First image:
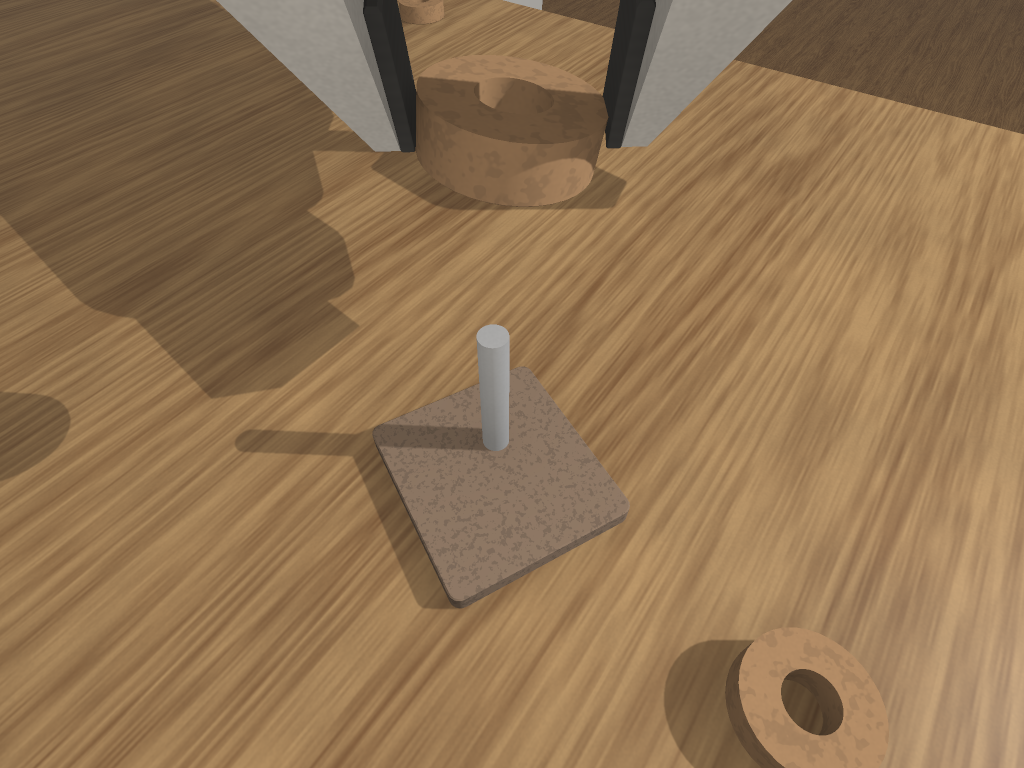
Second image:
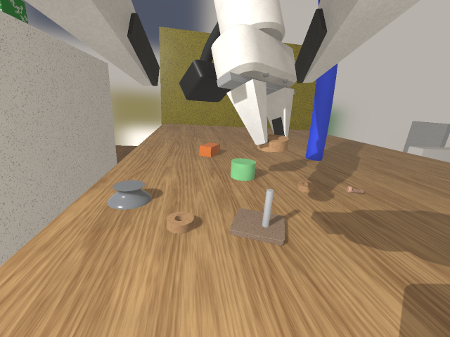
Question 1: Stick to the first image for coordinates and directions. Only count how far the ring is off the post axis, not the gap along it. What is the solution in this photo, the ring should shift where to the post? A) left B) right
A
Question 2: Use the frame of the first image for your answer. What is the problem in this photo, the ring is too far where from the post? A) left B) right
B
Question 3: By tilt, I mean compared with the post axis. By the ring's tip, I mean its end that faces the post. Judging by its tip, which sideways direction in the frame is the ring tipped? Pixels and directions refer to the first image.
Left
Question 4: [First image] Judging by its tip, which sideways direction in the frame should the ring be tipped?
Right
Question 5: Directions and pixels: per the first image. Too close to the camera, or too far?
Too close.
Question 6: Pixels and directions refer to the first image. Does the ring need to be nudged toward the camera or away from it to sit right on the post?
Away from it
